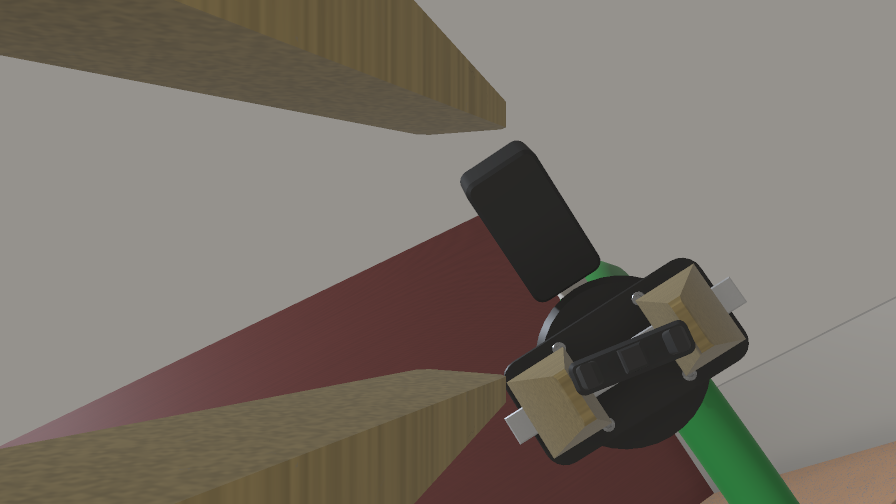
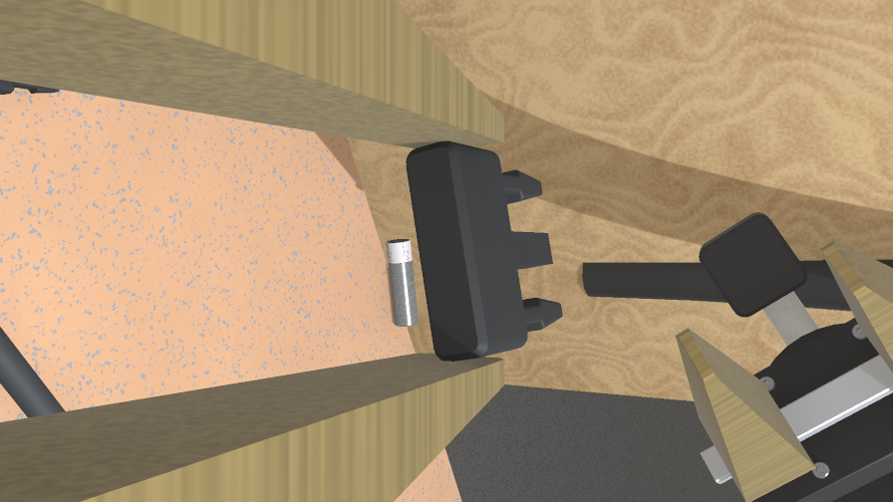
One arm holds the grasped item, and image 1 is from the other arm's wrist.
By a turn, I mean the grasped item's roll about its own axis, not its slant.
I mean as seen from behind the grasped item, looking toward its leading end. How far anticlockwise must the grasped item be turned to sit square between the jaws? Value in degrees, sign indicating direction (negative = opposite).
-10
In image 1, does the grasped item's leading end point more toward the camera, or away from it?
Toward
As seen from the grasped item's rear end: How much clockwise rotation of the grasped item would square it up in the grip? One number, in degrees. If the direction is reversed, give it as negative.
10
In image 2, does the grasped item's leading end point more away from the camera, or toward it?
Away
